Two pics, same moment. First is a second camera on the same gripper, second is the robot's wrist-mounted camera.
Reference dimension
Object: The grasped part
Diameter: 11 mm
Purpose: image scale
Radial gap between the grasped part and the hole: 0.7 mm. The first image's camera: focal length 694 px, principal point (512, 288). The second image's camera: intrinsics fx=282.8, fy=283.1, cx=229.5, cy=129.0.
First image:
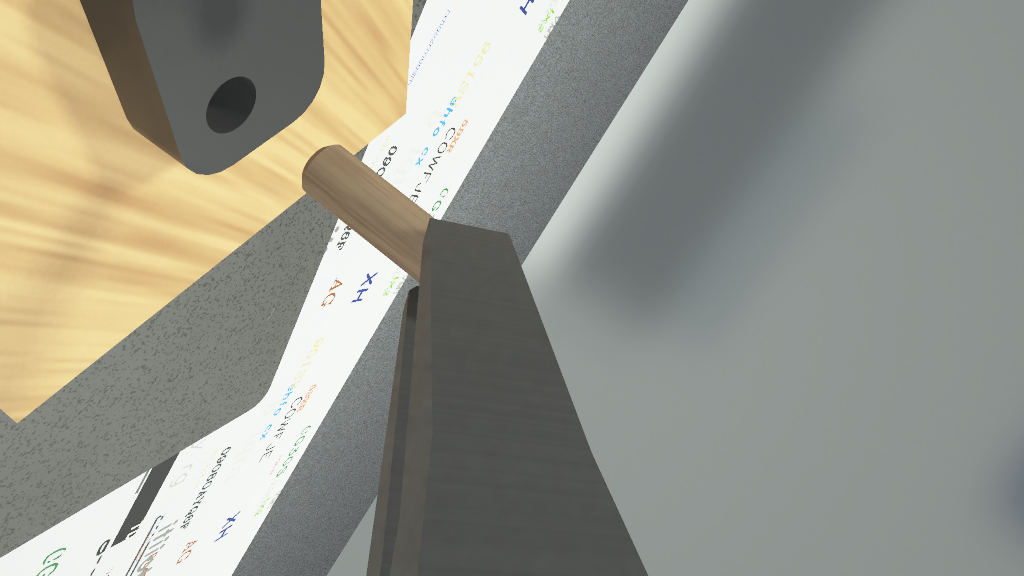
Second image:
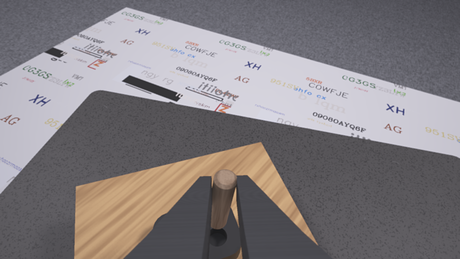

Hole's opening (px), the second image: (217, 236)
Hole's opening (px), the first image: (231, 105)
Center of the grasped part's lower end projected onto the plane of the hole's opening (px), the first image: (230, 103)
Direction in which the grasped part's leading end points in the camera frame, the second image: [-0.13, 0.69, 0.71]
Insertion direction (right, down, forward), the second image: [-0.05, 0.69, 0.72]
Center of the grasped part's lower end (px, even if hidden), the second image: (216, 220)
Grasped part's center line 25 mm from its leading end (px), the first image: (419, 244)

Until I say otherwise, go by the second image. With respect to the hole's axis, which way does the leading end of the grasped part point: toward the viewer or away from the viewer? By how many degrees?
0°
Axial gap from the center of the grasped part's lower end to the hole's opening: 22.3 mm
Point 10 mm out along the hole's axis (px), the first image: (270, 132)
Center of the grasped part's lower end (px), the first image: (317, 164)

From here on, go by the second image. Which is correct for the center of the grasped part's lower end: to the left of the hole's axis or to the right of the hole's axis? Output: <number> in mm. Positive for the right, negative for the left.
-0.6

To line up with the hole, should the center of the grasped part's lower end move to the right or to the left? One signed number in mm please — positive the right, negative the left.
0.6

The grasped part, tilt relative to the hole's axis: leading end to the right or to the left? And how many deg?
Left, 5°

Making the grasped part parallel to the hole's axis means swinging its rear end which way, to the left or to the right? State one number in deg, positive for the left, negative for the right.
5

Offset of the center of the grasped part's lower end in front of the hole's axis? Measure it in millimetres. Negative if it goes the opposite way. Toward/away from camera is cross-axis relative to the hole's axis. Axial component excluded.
0.4
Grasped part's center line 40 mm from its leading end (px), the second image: (225, 181)
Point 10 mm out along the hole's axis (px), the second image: (217, 229)
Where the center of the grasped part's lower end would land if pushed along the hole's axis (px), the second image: (216, 237)
